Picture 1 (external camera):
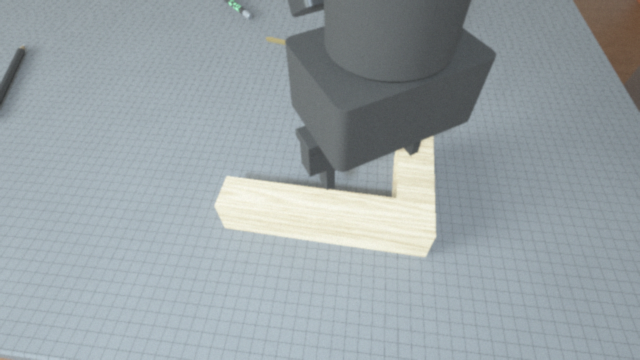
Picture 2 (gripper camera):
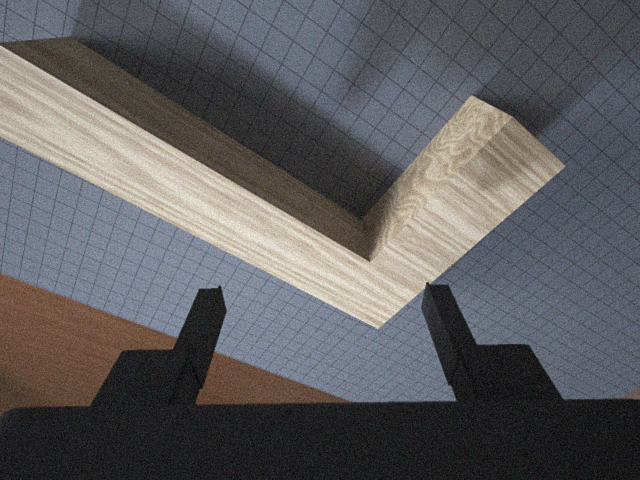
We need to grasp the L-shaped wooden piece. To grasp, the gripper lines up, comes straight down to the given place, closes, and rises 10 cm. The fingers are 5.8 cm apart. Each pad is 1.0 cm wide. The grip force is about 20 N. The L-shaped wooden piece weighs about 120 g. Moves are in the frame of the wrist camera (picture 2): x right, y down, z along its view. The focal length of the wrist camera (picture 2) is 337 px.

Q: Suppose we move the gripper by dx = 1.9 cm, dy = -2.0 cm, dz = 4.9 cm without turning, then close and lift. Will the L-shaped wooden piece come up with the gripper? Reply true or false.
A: false
